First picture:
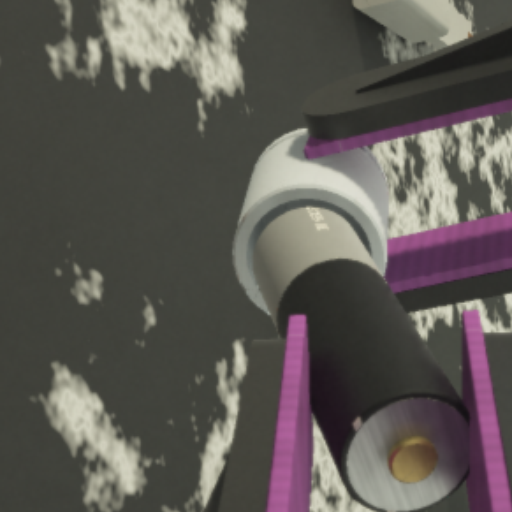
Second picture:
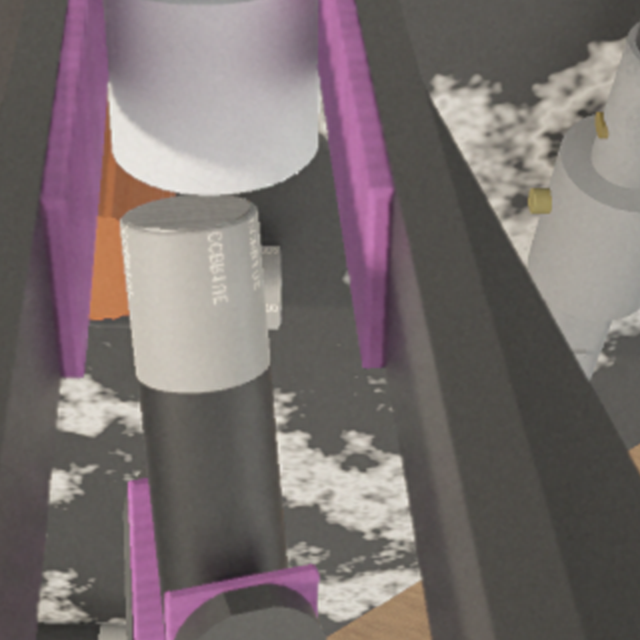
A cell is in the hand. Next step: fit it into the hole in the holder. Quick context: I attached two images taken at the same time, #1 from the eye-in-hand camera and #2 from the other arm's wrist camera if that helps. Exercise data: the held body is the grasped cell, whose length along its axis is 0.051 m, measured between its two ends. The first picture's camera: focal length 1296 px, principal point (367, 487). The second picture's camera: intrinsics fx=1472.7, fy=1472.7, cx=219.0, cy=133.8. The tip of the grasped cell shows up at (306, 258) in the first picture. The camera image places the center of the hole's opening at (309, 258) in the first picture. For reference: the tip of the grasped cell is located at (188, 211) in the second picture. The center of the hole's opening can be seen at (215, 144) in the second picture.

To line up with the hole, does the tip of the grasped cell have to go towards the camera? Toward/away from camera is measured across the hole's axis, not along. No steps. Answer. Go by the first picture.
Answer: no
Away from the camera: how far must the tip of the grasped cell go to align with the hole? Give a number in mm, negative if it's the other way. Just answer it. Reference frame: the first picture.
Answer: 3
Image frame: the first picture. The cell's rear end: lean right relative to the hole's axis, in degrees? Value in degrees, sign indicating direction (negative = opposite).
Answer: 15
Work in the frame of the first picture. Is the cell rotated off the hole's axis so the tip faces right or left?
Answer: left
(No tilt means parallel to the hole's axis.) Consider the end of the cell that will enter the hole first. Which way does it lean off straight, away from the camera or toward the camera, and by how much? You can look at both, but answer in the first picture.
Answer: Away from the camera, 4°
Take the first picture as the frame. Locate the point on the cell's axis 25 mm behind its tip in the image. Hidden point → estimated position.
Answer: (351, 344)
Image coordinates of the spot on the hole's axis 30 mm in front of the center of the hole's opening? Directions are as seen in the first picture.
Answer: (292, 366)
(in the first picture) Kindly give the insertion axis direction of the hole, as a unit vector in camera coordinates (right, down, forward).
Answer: [0.03, -0.56, 0.83]
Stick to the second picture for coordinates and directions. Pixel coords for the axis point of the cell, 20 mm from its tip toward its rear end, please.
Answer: (205, 391)
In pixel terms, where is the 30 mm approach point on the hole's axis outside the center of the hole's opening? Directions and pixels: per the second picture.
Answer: (223, 380)
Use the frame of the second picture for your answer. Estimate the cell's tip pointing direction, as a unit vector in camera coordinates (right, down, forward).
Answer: [-0.09, -0.97, -0.22]
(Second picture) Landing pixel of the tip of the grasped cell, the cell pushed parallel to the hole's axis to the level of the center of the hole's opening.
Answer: (185, 150)
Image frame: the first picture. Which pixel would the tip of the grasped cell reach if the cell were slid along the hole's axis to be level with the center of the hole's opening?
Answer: (309, 236)
